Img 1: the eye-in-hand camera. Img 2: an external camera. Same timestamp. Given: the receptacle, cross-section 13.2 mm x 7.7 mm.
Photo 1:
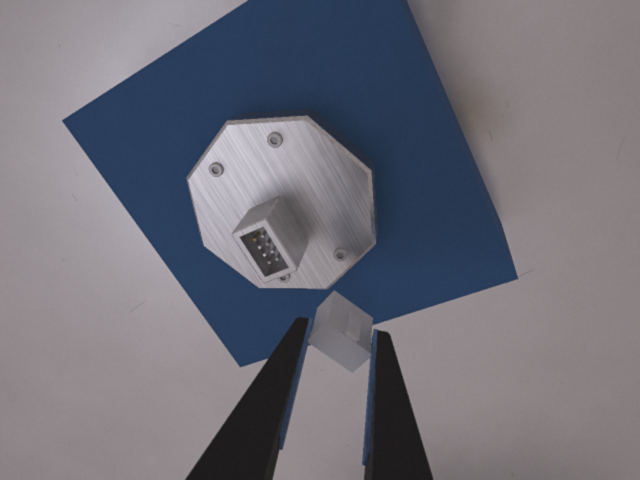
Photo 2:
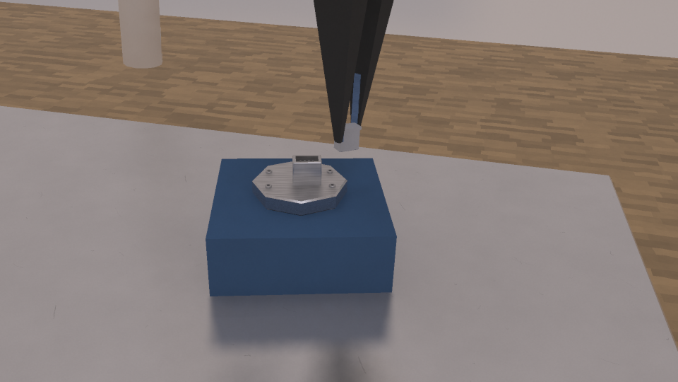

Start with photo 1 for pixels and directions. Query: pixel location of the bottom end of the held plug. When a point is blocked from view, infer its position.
(345, 312)

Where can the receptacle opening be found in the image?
(264, 252)

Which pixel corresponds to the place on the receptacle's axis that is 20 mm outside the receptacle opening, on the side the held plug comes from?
(240, 295)

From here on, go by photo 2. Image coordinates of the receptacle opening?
(307, 158)

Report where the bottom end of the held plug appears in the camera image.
(346, 148)

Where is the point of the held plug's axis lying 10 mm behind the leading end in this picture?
(347, 133)

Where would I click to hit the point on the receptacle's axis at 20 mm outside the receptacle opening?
(307, 126)

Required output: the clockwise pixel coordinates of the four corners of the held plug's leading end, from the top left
(333, 148), (352, 145), (358, 149), (339, 152)

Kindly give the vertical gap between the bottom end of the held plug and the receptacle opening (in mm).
1.1

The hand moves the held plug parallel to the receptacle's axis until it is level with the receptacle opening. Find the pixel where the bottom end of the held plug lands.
(346, 150)

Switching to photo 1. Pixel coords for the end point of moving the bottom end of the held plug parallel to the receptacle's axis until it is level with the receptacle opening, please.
(345, 309)

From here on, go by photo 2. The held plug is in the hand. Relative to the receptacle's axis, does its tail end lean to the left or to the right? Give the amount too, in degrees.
1° right

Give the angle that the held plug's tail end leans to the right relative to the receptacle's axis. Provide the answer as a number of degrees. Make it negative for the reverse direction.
+1

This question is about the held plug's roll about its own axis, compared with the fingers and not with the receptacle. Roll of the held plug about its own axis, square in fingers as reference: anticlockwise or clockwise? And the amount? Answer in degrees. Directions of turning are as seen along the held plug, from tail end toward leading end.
31° clockwise

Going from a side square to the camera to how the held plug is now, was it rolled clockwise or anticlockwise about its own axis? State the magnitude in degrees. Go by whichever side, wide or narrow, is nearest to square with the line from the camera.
31° anticlockwise

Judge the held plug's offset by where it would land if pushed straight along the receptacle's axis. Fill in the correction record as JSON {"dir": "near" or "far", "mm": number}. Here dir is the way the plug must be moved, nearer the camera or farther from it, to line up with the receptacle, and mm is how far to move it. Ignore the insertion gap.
{"dir": "near", "mm": 13.5}

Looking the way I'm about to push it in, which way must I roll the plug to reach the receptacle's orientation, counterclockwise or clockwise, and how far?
Clockwise, 24°.

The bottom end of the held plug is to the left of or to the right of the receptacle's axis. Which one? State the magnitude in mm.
23.1 mm right

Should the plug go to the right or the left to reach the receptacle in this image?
The left

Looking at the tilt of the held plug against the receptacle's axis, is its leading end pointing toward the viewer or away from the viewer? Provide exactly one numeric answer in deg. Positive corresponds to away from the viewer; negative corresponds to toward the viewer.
-2

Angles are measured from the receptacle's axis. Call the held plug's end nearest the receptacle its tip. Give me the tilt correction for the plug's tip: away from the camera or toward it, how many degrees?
Away from the camera, 2°
